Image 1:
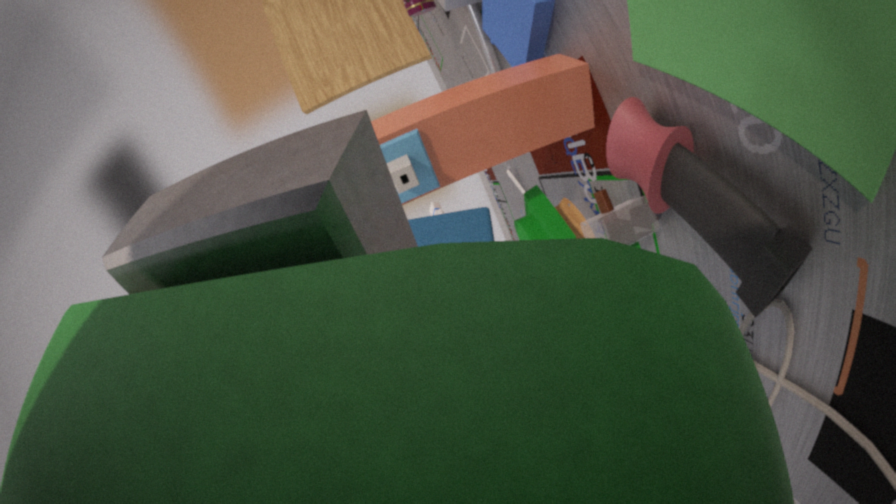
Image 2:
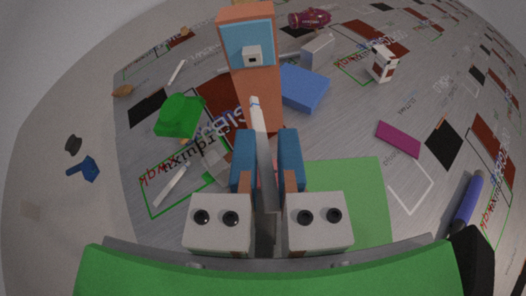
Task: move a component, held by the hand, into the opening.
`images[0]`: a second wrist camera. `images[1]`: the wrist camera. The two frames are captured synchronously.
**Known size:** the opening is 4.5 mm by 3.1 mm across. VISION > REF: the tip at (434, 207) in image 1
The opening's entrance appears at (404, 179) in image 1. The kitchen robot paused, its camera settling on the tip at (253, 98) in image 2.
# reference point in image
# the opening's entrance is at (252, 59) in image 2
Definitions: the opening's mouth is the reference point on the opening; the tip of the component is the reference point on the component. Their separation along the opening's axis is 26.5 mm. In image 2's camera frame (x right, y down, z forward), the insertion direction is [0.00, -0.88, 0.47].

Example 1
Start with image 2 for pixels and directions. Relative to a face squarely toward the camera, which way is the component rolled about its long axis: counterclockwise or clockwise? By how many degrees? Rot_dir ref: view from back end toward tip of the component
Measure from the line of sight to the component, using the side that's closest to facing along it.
Hard to tell from this view: somewhere between 54° clockwise and 11° clockwise. I'd look again from closer, or from another side.

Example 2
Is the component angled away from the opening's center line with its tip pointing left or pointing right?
left

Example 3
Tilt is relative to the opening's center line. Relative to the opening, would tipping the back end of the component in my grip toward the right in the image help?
No

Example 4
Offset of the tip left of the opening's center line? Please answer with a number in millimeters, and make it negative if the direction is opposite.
-1.3

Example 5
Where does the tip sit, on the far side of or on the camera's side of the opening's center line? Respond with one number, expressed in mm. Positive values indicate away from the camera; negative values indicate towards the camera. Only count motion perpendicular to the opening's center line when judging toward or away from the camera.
5.9

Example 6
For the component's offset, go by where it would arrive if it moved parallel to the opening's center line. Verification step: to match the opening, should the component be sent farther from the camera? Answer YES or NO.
NO

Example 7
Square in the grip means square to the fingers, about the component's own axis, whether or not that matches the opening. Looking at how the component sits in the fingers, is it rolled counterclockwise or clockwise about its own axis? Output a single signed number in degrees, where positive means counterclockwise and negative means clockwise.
-26

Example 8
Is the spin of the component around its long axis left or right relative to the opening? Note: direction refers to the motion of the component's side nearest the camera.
right

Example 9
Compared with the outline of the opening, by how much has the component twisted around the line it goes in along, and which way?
Clockwise, 31°.

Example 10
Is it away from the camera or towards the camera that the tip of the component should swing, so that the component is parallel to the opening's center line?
towards

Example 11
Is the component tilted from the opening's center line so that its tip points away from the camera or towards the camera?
away

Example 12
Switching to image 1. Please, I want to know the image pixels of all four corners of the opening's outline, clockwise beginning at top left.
(399, 176), (406, 173), (410, 181), (403, 184)

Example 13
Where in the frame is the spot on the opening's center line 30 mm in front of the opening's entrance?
(420, 220)

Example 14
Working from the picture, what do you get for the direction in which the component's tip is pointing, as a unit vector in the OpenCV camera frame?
[-0.20, -0.54, 0.82]

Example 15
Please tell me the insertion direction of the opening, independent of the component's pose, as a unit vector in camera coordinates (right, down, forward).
[-0.26, -0.64, 0.73]

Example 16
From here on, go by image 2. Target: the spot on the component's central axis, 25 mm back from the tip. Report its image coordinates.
(260, 136)

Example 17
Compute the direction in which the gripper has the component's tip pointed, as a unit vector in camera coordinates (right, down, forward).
[-0.14, -0.86, 0.49]

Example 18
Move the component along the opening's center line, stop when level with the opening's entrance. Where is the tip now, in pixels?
(254, 67)

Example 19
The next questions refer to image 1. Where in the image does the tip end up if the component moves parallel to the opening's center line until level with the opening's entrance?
(418, 172)
